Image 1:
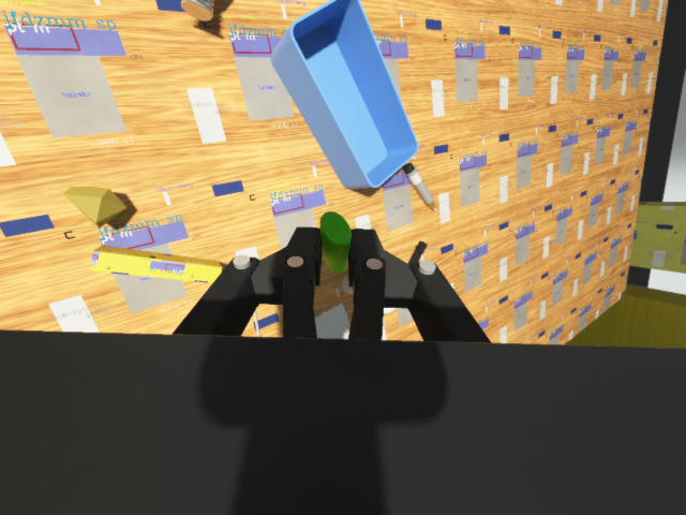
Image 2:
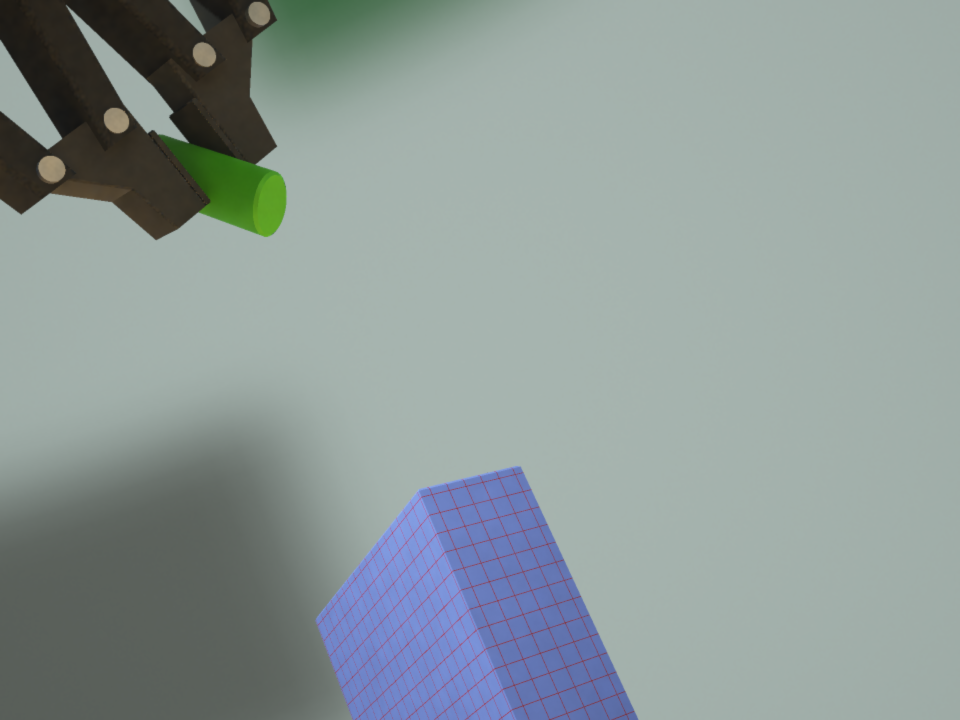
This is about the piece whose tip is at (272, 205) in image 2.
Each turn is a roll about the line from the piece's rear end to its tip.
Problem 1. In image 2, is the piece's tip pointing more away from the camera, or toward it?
Toward

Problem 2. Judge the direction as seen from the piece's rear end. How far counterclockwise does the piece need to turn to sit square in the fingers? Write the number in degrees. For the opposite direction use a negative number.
-31.2

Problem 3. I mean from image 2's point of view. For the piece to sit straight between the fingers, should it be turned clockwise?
No
